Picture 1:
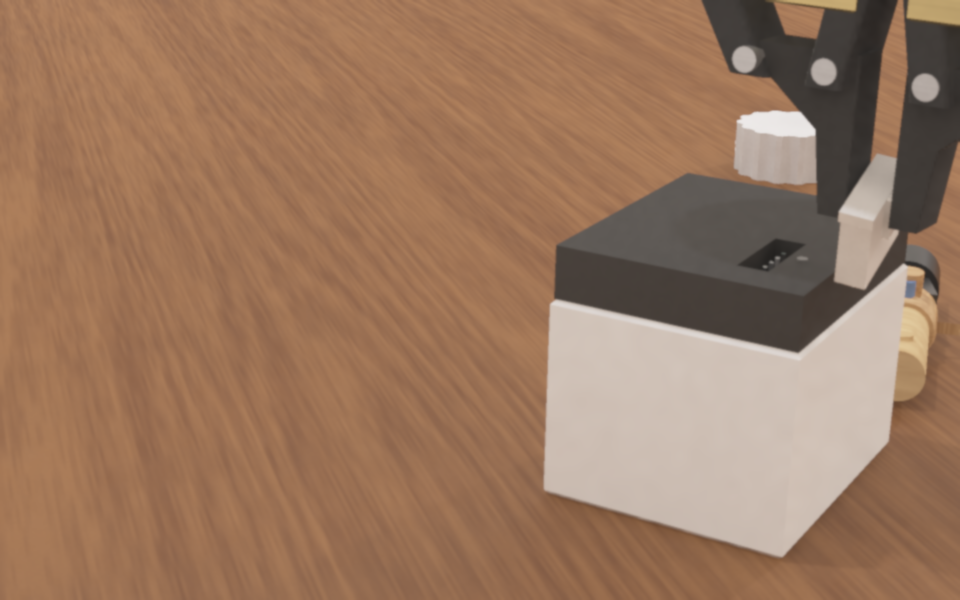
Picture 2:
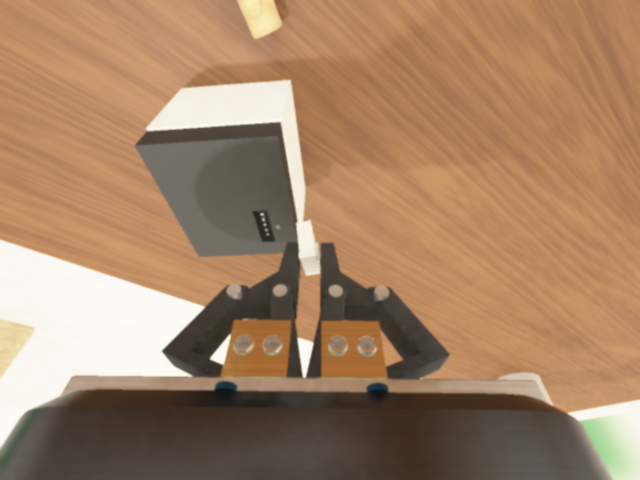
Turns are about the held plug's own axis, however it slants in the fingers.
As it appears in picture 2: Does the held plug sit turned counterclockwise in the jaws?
Yes
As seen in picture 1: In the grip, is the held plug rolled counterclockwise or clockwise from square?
Counterclockwise
